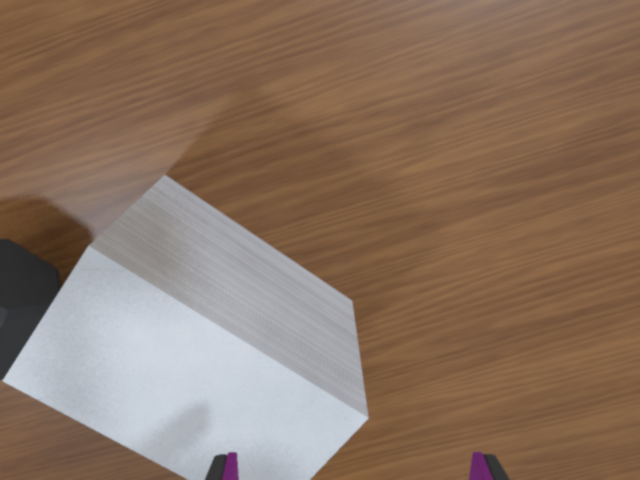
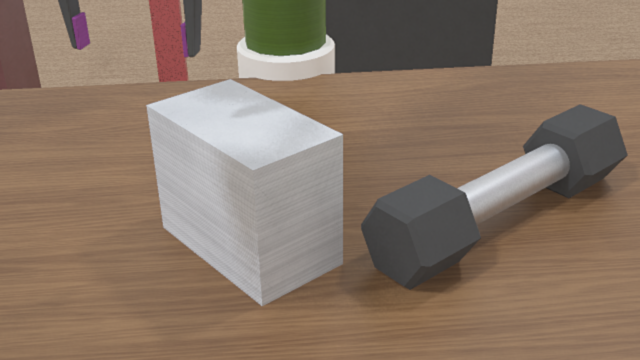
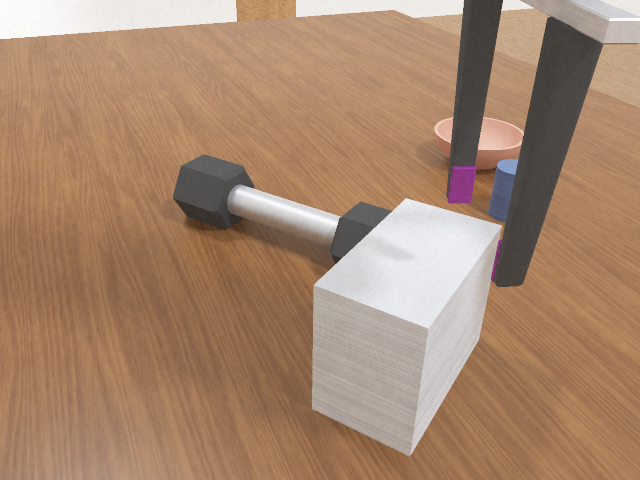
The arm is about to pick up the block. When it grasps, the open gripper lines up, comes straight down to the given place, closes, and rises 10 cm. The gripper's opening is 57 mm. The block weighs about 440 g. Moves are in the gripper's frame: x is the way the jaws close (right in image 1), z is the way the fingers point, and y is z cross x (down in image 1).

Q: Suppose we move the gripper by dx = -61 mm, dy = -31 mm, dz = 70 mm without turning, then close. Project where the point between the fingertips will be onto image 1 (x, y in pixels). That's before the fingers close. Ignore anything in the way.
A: [167, 244]

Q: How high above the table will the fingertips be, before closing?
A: 52 mm

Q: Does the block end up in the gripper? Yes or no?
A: No

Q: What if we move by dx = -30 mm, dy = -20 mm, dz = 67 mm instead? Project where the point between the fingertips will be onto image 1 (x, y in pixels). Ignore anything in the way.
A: [257, 277]
